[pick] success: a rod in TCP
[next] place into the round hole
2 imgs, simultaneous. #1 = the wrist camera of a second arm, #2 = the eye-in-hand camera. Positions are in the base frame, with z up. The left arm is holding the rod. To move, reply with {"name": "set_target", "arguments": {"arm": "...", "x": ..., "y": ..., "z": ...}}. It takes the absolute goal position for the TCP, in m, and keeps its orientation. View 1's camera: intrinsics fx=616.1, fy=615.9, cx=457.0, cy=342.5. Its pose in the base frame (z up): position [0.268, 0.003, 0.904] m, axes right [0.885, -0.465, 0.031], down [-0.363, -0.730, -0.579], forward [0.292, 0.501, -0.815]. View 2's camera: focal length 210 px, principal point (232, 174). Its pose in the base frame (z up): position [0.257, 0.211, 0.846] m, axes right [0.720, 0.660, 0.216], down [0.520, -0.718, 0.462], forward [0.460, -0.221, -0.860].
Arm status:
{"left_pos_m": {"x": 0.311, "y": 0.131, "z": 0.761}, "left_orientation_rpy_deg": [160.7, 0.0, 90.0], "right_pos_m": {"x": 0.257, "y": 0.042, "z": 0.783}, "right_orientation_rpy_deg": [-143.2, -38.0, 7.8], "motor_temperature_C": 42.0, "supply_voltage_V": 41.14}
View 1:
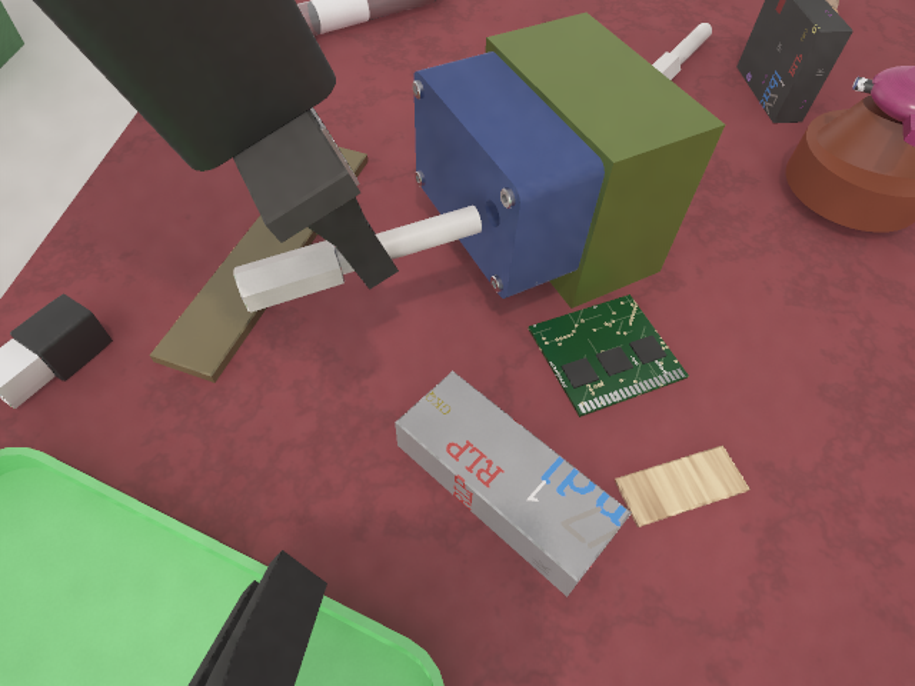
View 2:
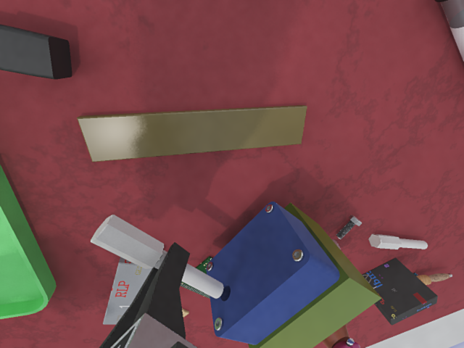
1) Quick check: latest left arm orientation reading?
[160.7, 0.0, 90.0]

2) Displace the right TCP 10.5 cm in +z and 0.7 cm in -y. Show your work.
Now at {"x": 0.257, "y": 0.042, "z": 0.783}
Move by {"x": 0.000, "y": -0.007, "z": 0.105}
x: 0.257 + 0.000 = 0.257
y: 0.042 - 0.007 = 0.035
z: 0.783 + 0.105 = 0.888
Final answer: {"name": "set_target", "arguments": {"arm": "right", "x": 0.257, "y": 0.035, "z": 0.888}}

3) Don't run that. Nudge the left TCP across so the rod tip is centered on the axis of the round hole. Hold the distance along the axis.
{"name": "set_target", "arguments": {"arm": "left", "x": 0.311, "y": 0.131, "z": 0.761}}
